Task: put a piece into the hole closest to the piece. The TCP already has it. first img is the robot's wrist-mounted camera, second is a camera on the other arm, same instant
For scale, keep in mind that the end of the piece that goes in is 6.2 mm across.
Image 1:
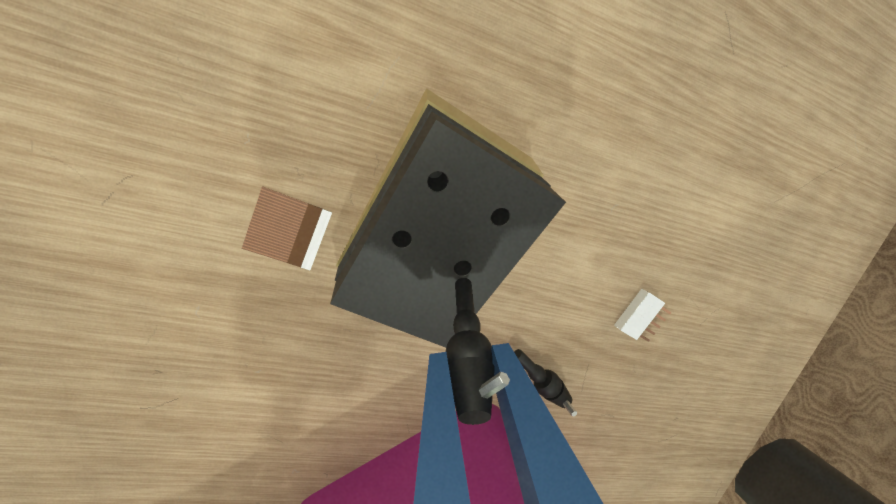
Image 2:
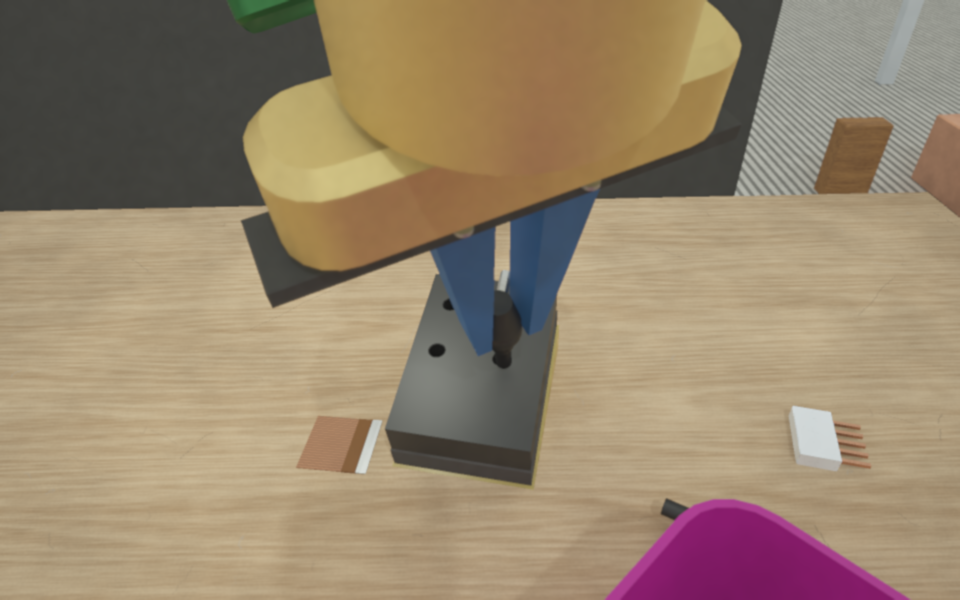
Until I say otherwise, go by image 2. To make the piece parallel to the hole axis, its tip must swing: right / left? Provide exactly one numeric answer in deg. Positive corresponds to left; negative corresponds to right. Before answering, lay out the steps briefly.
Tip at (503, 361)
30 mm back along its center line: (500, 329)
If it were straight, that would be at (501, 312)
The difference has a component of 1.4 px left
At about 2.89 px/mm, that's 1.4 / 2.89 = 0.5 mm
Its back end leans asin(0.5 / 30) = 1° that way, so its tip points right
=> +1

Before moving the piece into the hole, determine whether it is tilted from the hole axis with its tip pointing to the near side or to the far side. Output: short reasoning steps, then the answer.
Tip at (503, 361)
30 mm back along its center line: (500, 329)
If it were straight, that would be at (501, 312)
The difference has a component of 15.2 px to the near side
At about 2.26 px/mm, that's 15.2 / 2.26 = 6.7 mm
Its back end leans asin(6.7 / 30) = 13° that way, so its tip points to the far side
=> far side

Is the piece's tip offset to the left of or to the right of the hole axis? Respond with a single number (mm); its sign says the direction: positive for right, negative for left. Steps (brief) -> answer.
Tip at (503, 361), hole at (501, 358)
Gap along the axis ≈ 3.6 mm
Pushed straight in, it lands at (504, 367)
Its miss has a component of 2.6 px right
Scale that way ≈ 2.56 px/mm
Offset = 2.6 / 2.56 = 1.0 mm
=> +1.0

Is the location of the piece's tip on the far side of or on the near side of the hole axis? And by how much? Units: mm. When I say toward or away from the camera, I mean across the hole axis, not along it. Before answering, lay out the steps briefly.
Image 2: tip at (503, 361), hole at (501, 358)
Image 1: tip at (463, 283), hole at (462, 268)
Let g be the gap along the axis, d the offset away from image 2's camera, and s the offset to the right in image 2
s ≈ 1.0 mm
In image 2 it looks -1.2 mm out along the axis: 0.58 g + 0.82 d = -1.2
In image 1 it looks 5.3 mm out along the axis: 0.56 g - 0.68 d + 0.47 s = 5.3
Solving: g = 3.7 mm, d = -4.1 mm
=> near side, 4.1 mm
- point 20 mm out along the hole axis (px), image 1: (472, 301)
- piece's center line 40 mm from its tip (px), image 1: (471, 383)
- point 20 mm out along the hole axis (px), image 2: (499, 327)
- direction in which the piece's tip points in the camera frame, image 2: [0.07, 0.46, 0.89]
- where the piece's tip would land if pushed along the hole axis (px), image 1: (461, 277)

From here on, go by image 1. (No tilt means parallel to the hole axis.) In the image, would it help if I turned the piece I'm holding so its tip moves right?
No

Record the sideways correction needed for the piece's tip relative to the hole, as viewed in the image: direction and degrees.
Left, 8°
